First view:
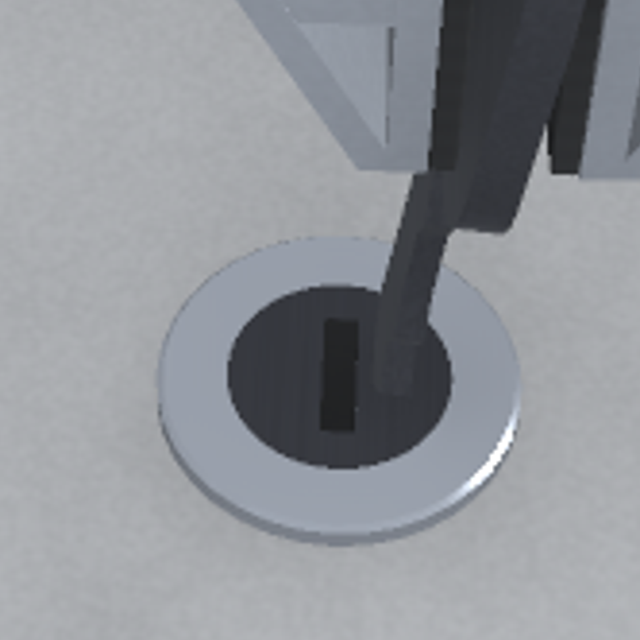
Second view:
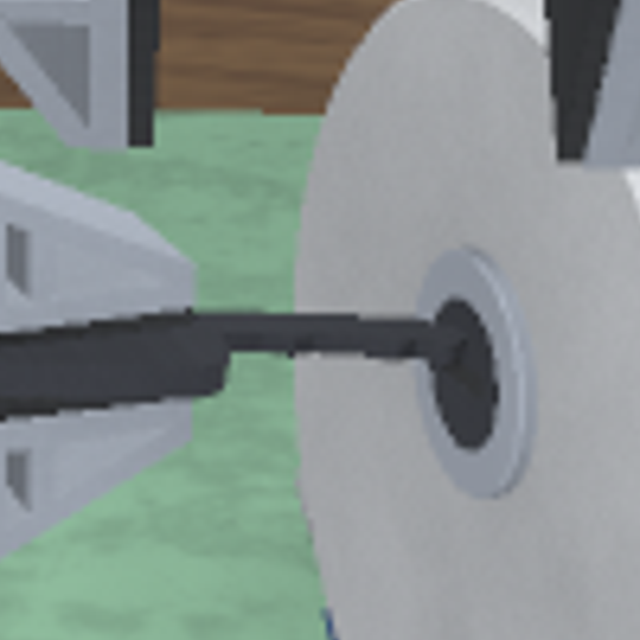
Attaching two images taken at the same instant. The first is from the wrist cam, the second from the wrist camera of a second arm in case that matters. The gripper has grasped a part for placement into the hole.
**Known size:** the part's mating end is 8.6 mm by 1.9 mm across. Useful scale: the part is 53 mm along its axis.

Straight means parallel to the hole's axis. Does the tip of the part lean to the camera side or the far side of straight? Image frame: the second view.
It leans to the far side, by 2°.
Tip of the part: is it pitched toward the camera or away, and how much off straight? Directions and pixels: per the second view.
Away, 2°
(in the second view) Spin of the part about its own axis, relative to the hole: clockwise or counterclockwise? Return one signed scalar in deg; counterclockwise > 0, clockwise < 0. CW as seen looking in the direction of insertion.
+1
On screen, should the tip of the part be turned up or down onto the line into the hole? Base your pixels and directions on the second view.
up
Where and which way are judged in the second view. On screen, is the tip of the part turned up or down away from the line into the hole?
down
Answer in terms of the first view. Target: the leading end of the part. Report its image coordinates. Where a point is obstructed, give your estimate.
[387, 369]
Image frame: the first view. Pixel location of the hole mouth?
[339, 375]
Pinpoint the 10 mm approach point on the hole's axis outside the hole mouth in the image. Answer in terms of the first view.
[344, 278]
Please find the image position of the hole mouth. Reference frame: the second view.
[463, 374]
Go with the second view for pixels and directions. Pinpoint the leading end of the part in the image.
[460, 342]
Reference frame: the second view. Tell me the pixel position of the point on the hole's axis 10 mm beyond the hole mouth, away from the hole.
[365, 385]
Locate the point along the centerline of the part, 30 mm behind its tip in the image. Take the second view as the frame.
[160, 333]
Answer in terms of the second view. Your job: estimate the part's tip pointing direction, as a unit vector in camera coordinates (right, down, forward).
[0.93, 0.06, 0.35]
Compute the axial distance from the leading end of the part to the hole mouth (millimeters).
0.3 mm
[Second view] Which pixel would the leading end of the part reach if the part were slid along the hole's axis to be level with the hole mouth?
[462, 341]
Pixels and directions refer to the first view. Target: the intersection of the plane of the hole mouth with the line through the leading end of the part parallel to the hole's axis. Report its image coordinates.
[387, 371]
